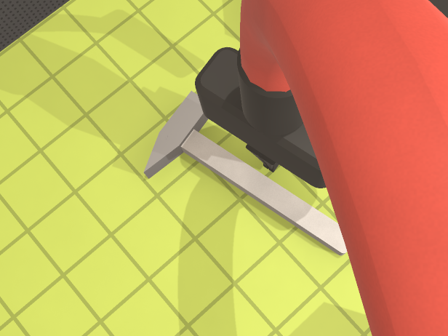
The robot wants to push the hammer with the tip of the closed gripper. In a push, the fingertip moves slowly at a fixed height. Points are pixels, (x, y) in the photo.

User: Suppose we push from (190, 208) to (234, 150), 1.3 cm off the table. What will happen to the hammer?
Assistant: It slides, and turns counterclockwise by about 35° (seen from above).
